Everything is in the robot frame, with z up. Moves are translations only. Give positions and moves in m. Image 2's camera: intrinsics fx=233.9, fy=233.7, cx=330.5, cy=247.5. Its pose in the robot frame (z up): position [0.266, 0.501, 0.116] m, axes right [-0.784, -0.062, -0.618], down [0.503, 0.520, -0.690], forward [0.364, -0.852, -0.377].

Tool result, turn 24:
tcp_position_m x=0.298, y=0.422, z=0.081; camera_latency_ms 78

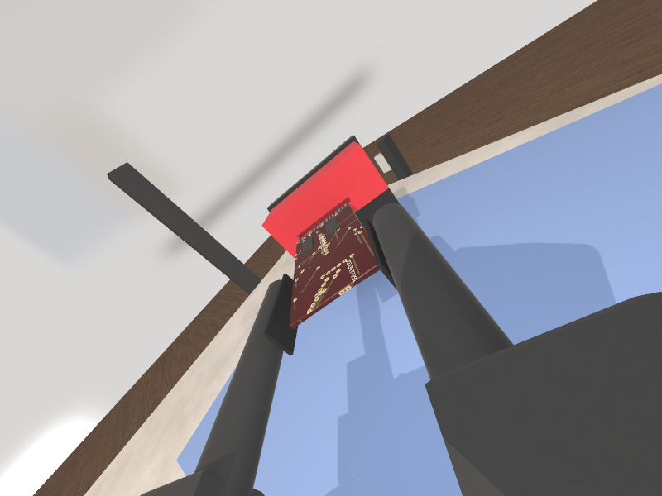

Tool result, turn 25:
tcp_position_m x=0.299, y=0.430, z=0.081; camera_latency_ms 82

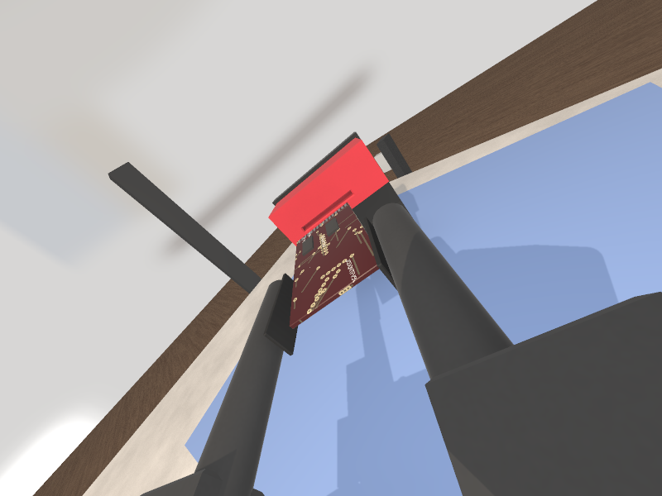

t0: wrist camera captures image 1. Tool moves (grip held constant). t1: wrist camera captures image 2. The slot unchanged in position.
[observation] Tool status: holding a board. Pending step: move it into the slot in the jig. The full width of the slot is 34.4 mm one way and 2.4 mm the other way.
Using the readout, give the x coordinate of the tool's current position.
0.299

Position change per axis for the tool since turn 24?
x=0.001, y=0.008, z=0.000

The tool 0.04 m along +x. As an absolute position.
x=0.339, y=0.430, z=0.081
